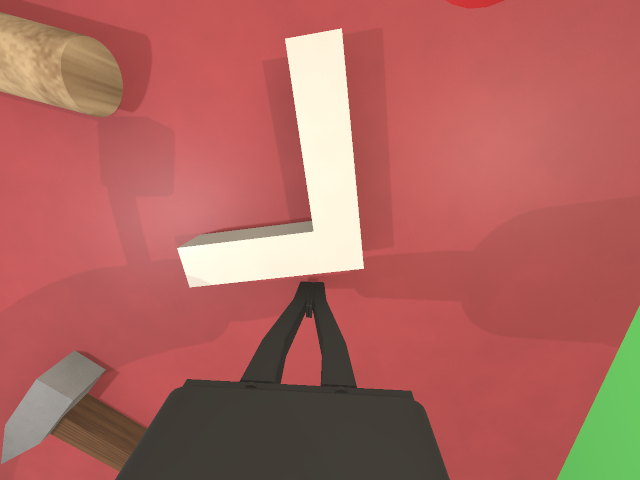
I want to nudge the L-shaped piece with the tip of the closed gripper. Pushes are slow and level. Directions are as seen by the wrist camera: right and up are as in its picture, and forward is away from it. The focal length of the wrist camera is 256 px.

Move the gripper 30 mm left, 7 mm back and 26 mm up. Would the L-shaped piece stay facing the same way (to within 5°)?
No

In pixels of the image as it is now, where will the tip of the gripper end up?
(267, 251)
